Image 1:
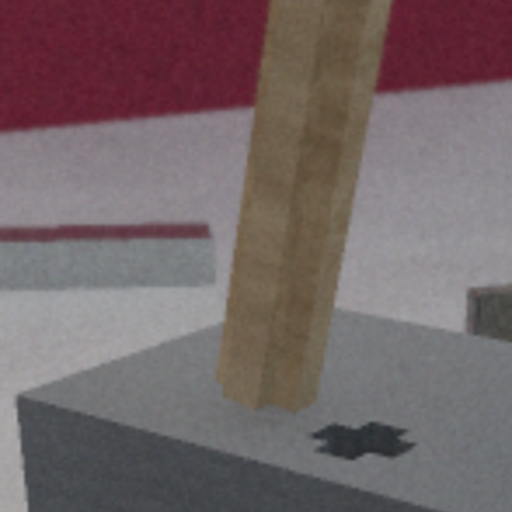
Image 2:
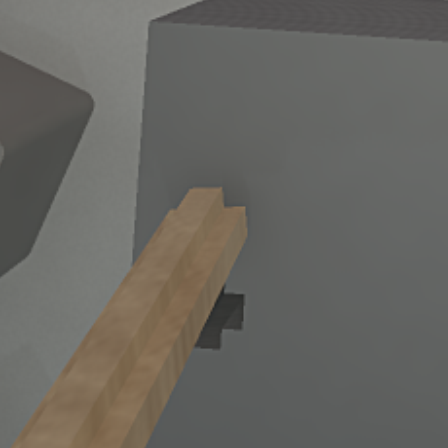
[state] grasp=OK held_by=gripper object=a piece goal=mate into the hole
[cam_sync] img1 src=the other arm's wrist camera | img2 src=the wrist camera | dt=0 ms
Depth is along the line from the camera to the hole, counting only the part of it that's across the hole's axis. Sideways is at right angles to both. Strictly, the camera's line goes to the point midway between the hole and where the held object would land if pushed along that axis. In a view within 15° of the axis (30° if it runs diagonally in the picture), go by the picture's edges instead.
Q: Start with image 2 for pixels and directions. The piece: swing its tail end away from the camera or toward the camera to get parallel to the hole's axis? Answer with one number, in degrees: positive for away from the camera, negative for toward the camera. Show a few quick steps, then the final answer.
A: If it were straight, the piece would be seen about 31° from end-on
It's seen about 37° from end-on
Its tail end leans 37 - 31 = 6° away from the camera, so its leading end points toward the camera
Final answer: -6

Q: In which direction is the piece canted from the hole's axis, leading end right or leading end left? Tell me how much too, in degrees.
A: left, 9°

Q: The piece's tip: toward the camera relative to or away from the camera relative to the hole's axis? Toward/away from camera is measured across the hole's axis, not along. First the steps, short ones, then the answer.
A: Image 2: leading end at [209, 222], hole at [205, 309]
Image 1: leading end at [265, 392], hole at [362, 440]
Let g be the gap along the axis, d the offset away from image 2's camera, and s the offset to the right in image 2
s ≈ -6.8 mm
In image 2 it looks -7.3 mm out along the axis: 0.57 g + 0.82 d + 0.04 s = -7.3
In image 1 it looks 4.6 mm out along the axis: 0.94 g - 0.33 d + 0.12 s = 4.6
Solving: g = 2.2 mm, d = -10.1 mm
Final answer: toward

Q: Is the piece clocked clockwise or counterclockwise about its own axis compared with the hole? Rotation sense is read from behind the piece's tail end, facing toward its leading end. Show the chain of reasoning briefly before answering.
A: Across its leading end, its midline runs from [172, 223] to [246, 221]
Matched to the hole, that would run from [171, 220] to [246, 224]
So it's rolled about 5° counterclockwise
Final answer: counterclockwise

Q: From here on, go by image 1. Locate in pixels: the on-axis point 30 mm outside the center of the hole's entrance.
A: [368, 107]

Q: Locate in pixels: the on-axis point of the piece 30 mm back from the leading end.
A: [318, 75]

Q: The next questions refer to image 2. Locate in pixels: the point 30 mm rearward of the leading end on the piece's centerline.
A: [94, 421]

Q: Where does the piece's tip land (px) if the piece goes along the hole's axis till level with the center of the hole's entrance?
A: [216, 215]

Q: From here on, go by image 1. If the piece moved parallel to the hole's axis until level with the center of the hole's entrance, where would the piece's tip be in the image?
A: [265, 413]
